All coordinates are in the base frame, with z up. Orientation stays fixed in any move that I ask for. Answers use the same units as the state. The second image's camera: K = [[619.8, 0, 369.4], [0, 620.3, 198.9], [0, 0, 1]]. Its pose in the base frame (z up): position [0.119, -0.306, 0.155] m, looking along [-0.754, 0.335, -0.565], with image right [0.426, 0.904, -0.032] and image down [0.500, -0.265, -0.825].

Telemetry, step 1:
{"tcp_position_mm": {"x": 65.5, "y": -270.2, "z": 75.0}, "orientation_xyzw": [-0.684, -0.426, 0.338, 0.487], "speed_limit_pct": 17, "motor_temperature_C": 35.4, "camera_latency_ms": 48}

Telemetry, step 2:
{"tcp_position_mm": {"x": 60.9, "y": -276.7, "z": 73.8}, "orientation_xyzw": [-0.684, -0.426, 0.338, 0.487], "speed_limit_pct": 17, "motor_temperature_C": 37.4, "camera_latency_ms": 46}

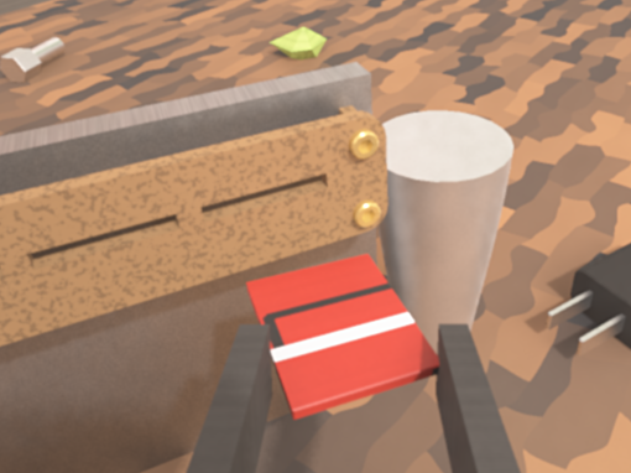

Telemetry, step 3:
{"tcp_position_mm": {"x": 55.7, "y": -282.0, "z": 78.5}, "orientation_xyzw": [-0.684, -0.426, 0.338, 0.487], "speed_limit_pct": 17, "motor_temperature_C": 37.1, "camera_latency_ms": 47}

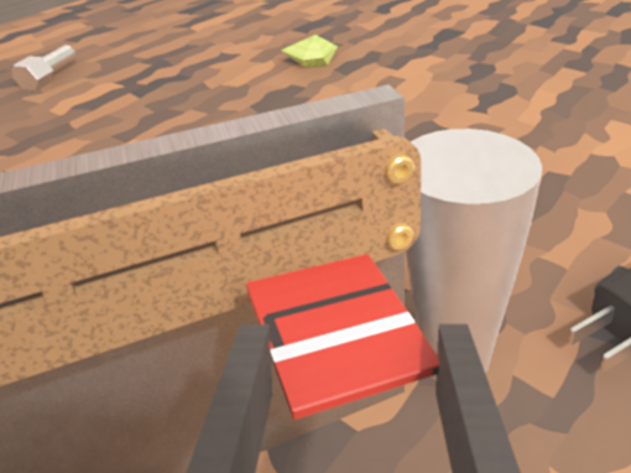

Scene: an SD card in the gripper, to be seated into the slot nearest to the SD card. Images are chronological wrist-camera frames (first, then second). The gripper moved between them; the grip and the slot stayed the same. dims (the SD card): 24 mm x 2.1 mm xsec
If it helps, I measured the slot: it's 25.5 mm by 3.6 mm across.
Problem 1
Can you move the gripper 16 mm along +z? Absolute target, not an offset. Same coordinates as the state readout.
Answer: {"x": 55.7, "y": -282.0, "z": 94.5}
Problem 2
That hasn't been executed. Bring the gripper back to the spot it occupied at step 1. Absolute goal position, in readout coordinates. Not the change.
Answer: {"x": 65.5, "y": -270.2, "z": 75.0}
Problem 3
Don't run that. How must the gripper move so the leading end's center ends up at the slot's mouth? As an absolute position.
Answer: {"x": 47.4, "y": -279.4, "z": 83.9}
